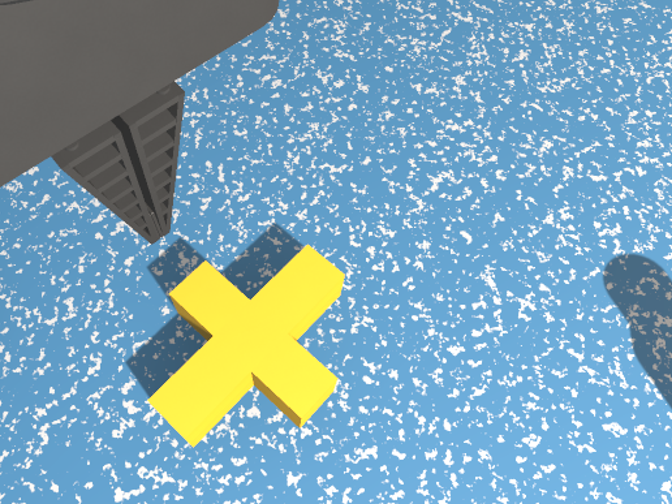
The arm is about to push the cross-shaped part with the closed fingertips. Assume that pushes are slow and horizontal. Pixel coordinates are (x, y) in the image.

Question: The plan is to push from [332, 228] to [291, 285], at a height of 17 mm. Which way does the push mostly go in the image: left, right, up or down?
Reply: down

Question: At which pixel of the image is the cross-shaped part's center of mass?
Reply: [252, 343]

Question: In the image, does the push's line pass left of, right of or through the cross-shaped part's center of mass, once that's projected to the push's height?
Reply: Through it

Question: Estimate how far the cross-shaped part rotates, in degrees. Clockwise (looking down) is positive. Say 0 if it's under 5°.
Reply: 0
